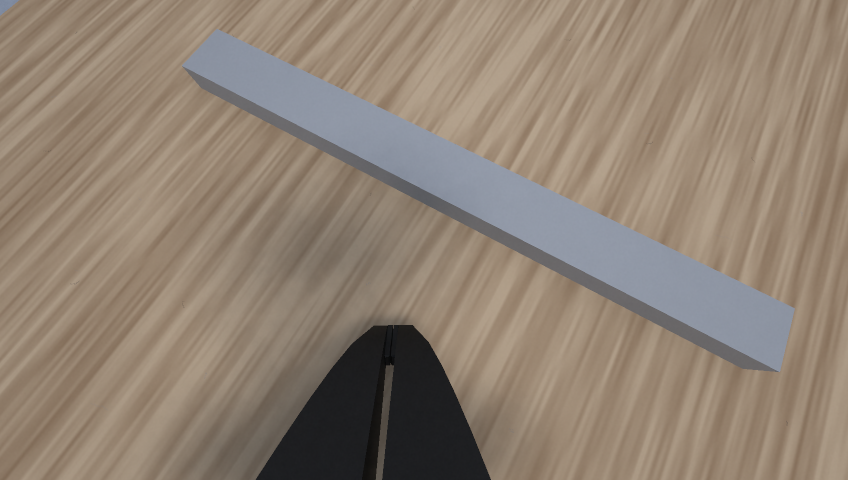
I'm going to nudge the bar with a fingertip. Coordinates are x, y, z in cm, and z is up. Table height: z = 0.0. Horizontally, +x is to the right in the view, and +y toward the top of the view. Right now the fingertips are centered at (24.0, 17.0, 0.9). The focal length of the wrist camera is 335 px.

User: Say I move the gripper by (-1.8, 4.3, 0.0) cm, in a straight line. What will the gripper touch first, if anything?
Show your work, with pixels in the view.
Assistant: Path of the gripper's tip: (393, 329) to (348, 212)
Height above the table: 0.9 cm to 0.9 cm
Nothing is in the way.
Answer: Nothing
